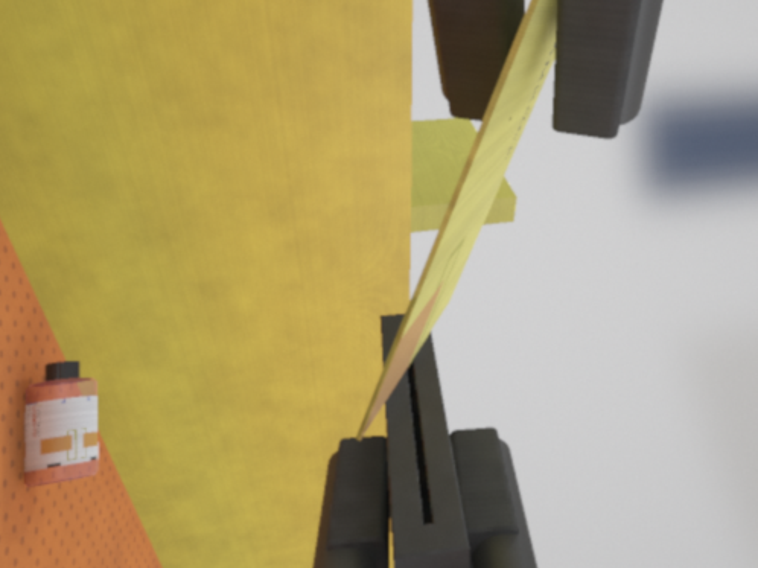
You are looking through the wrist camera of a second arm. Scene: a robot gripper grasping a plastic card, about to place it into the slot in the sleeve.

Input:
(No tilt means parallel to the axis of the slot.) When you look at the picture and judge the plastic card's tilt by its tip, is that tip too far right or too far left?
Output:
The tip is too far left.
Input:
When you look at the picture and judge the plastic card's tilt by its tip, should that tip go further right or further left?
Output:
The tip should go further right.
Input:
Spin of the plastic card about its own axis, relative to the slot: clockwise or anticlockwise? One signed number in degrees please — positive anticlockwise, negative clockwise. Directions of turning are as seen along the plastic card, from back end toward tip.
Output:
-25
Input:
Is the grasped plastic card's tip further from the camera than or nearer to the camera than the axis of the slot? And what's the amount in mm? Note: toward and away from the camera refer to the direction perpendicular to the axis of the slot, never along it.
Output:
7 mm further
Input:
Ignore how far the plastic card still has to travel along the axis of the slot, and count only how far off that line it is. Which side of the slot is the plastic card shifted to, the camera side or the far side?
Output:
The far side, 7 mm.
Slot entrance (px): (414, 404)
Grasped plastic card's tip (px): (411, 357)
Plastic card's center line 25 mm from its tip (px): (452, 258)
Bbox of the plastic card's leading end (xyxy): [358, 303, 447, 436]
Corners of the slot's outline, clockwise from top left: (402, 326), (408, 326), (432, 518), (422, 519)
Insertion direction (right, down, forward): [0.01, 0.89, 0.45]
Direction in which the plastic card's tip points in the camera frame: [-0.35, 0.85, 0.40]
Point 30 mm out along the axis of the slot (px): (408, 278)
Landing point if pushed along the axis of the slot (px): (412, 380)
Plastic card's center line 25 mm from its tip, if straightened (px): (405, 253)
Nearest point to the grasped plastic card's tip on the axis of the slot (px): (413, 380)
